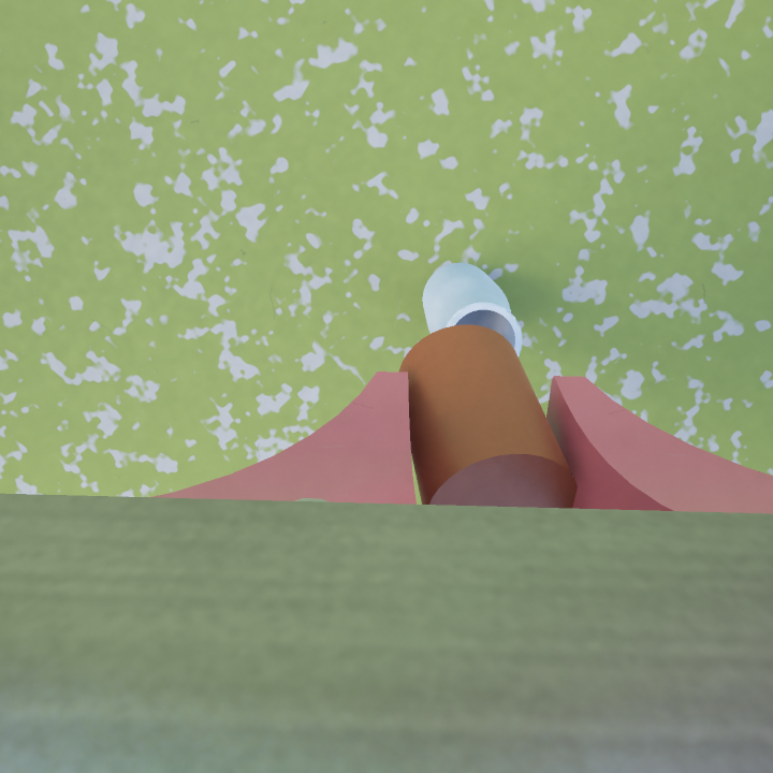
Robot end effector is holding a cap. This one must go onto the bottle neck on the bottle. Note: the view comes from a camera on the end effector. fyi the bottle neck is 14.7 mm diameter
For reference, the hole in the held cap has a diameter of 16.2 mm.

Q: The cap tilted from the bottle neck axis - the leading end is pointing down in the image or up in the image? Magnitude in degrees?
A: up, 20°

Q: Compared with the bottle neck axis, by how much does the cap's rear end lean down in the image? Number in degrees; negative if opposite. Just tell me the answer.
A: 20

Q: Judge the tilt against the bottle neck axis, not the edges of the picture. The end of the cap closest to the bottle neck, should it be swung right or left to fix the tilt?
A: It should be swung right.

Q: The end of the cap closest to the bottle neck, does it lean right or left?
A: It leans left.

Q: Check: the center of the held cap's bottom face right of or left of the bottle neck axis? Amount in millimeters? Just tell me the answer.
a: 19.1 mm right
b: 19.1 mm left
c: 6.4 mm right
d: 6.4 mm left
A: d

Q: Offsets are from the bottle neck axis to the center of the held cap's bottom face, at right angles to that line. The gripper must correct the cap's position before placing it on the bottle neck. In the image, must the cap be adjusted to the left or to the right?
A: To the right

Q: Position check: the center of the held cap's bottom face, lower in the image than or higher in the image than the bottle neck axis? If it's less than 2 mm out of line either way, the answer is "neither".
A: neither

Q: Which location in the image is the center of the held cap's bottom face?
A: [458, 376]

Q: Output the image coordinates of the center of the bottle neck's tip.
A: [482, 342]

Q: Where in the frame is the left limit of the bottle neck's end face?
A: [442, 342]

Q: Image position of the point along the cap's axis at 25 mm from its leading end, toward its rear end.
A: [496, 493]

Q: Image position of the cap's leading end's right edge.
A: [518, 372]

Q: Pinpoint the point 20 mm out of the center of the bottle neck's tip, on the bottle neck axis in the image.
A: [497, 369]

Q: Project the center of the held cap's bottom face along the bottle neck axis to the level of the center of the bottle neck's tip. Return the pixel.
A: [447, 343]

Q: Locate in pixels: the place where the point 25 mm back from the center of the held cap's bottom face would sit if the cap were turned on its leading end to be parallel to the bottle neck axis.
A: [476, 431]

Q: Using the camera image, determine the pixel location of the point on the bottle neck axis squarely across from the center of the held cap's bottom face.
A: [500, 374]
